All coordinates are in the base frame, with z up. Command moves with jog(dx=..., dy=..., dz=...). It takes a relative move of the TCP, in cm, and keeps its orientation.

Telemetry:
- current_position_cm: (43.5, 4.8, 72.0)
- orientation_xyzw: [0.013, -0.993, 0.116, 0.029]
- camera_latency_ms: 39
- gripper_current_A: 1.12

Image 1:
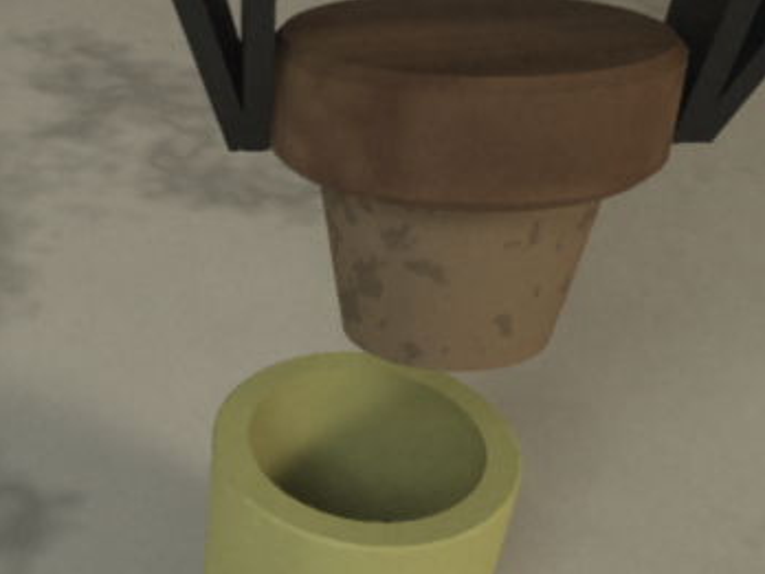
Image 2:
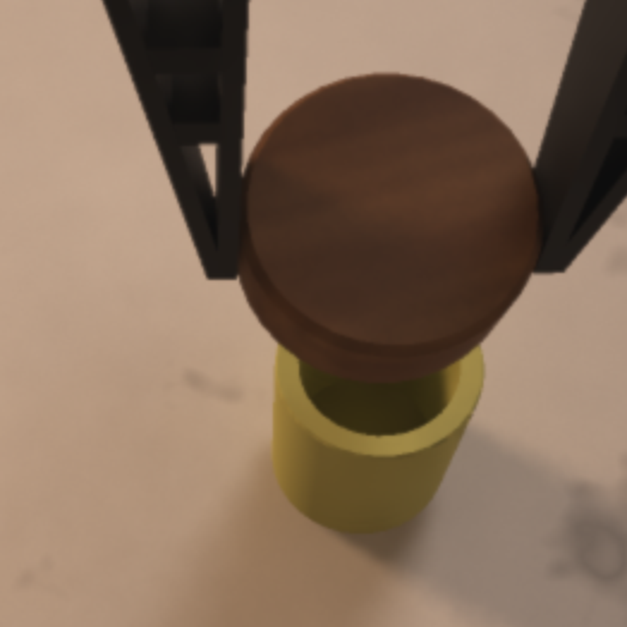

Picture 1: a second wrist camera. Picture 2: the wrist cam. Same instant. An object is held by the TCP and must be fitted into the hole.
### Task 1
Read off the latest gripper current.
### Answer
1.12 A
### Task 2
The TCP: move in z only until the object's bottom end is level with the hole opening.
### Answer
jog(dx=0.0, dy=0.0, dz=-1.4)
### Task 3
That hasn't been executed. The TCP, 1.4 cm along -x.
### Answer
jog(dx=-1.4, dy=0.0, dz=0.0)
